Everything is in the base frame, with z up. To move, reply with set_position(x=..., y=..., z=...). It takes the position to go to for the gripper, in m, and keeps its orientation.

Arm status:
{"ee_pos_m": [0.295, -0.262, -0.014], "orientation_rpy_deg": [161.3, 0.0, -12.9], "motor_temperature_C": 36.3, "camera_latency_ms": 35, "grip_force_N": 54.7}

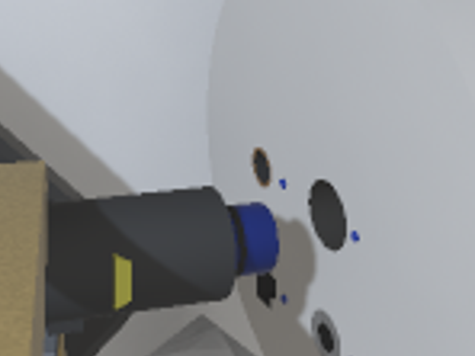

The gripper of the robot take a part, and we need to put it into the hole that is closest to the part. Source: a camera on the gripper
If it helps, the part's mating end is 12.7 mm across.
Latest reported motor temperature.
36.3 C
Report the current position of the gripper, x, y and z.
[0.295, -0.262, -0.014]
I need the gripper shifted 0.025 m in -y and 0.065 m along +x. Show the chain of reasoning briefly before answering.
Now at [0.295, -0.262, -0.014]
Move by [0.065, -0.025, 0.000]
x: 0.295 + 0.065 = 0.360
y: -0.262 - 0.025 = -0.287
z: -0.014 + 0.000 = -0.014
Answer: set_position(x=0.360, y=-0.287, z=-0.014)
